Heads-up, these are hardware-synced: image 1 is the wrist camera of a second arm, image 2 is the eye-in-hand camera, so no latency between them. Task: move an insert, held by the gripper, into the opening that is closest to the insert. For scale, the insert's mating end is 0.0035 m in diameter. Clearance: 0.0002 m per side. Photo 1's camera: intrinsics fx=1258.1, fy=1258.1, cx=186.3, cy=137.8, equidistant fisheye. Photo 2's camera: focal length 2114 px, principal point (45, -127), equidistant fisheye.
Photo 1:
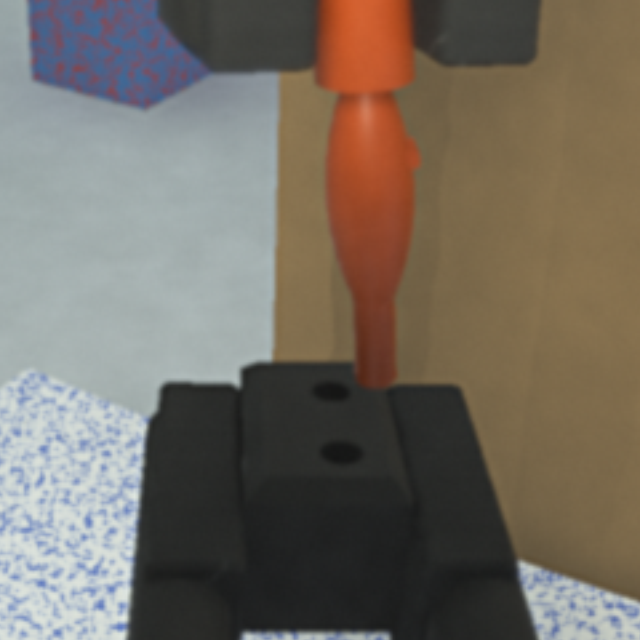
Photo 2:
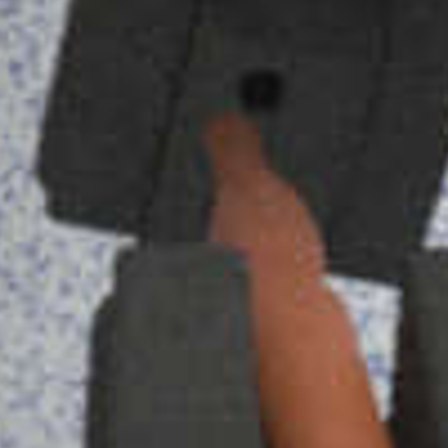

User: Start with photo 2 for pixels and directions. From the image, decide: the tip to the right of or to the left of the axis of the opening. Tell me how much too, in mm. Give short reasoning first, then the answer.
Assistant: Tip at (231, 134), opening at (262, 92)
Gap along the axis ≈ 7.2 mm
Pushed straight in, it lands at (229, 90)
Its miss has a component of 32.8 px to the left
Scale that way ≈ 13.17 px/mm
Offset = 32.8 / 13.17 = 2.5 mm
Answer: Left, 2.5 mm
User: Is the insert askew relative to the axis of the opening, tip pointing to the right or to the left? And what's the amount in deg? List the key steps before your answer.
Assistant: Tip at (231, 134)
30 mm back along its center line: (298, 361)
If it were straight, that would be at (245, 364)
The difference has a component of 53.2 px to the right
At about 16.59 px/mm, that's 53.2 / 16.59 = 3.2 mm
Its rear end leans asin(3.2 / 30) = 6° that way, so its tip points to the left
Answer: Left, 6°
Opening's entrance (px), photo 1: (341, 452)
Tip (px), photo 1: (376, 378)
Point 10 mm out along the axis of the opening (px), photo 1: (349, 351)
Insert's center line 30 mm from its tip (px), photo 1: (362, 34)
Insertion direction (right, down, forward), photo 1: [-0.01, 0.95, 0.30]
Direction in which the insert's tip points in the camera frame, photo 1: [0.09, 0.94, 0.33]
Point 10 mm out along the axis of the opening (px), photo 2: (267, 154)
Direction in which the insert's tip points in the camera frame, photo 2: [-0.06, -0.35, 0.94]
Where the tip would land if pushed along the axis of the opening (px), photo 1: (369, 450)
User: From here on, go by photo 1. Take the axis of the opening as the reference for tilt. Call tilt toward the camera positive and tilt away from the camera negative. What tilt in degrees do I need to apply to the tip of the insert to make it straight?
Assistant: +2°
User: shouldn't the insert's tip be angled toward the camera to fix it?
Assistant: yes
